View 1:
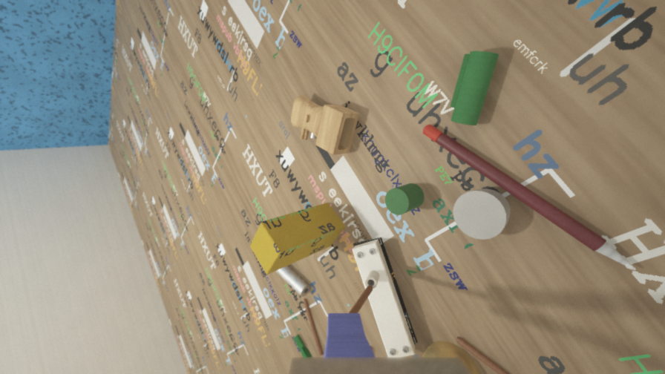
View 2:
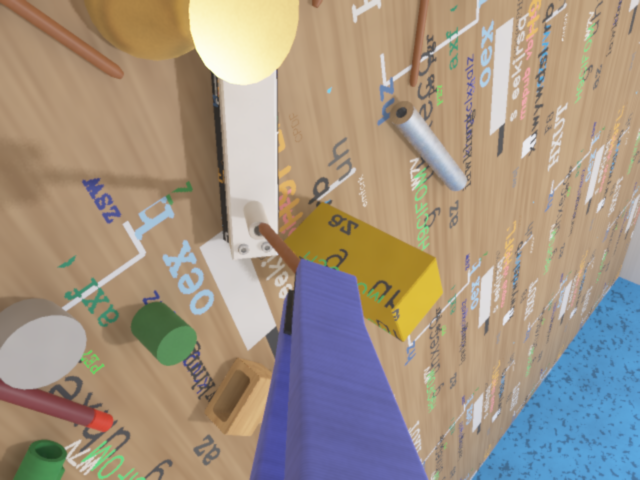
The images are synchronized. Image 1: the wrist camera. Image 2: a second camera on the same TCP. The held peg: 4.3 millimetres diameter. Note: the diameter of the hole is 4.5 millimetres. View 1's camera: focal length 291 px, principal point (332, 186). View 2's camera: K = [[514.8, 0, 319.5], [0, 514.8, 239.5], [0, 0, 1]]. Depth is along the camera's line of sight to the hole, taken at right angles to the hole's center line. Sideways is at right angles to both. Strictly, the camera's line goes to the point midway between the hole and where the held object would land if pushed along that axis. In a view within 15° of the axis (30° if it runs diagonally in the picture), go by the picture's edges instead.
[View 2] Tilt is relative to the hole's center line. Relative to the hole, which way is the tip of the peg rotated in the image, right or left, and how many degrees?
Left, 12 degrees

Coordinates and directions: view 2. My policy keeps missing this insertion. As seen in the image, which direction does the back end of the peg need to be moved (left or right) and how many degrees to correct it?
Left, 12 degrees

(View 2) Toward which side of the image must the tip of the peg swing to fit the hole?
Right

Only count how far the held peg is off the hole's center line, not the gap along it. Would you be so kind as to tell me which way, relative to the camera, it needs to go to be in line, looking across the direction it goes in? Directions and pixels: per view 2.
Away from the camera

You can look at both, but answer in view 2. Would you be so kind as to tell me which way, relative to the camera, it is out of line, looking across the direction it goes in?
Toward the camera

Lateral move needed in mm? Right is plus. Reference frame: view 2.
-1.3 mm

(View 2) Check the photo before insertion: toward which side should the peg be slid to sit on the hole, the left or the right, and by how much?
The left, 1.3 mm

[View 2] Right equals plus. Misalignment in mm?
1.3 mm
